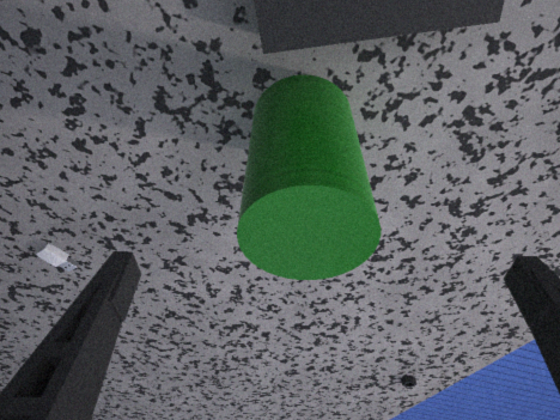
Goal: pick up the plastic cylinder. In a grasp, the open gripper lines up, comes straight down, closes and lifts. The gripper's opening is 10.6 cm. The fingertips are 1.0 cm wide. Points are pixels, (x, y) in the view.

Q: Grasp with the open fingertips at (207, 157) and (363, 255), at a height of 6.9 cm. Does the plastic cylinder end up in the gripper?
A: Yes
